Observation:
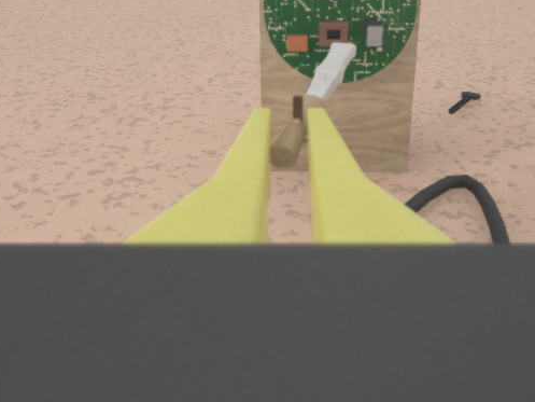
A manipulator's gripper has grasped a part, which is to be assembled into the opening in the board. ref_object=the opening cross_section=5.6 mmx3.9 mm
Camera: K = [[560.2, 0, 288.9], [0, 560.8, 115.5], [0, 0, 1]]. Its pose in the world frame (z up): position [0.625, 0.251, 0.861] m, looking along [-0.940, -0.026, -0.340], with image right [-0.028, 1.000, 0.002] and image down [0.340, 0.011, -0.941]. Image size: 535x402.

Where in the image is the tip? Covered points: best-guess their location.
[345, 45]
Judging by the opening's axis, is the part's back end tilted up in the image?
No
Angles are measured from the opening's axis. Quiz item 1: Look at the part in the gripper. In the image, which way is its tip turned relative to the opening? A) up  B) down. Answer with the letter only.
A
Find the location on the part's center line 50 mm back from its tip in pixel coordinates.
[316, 95]
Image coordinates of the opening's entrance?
[333, 34]
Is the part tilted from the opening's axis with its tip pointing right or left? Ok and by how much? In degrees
Right, 13 degrees
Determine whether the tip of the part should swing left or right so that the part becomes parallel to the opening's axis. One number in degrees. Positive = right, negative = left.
-13
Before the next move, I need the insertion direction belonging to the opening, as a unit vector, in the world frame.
[-1.00, 0.00, 0.00]
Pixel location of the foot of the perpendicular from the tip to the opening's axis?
[336, 45]
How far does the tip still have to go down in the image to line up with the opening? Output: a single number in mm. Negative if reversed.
0
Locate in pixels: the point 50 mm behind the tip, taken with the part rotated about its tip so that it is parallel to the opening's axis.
[357, 84]
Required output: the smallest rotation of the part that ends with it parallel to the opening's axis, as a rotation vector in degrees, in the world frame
[0, -5, 13]
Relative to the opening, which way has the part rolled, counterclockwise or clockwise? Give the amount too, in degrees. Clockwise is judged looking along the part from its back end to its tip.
Clockwise, 1 degree
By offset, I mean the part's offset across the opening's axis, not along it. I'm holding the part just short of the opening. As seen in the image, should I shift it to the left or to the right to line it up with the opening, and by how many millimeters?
To the left, 4 mm
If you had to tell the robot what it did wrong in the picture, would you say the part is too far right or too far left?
I'd say it's too far right.
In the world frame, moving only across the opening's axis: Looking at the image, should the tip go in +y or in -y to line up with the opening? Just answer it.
-y
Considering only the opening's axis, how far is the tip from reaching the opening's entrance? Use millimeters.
Can't tell exactly from nearly end-on: about 13 to 37 mm. A look from the side would help.
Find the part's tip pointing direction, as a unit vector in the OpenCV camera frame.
[0.26, -0.40, 0.88]
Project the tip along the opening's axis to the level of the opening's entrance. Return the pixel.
[342, 34]
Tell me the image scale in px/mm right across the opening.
2.5
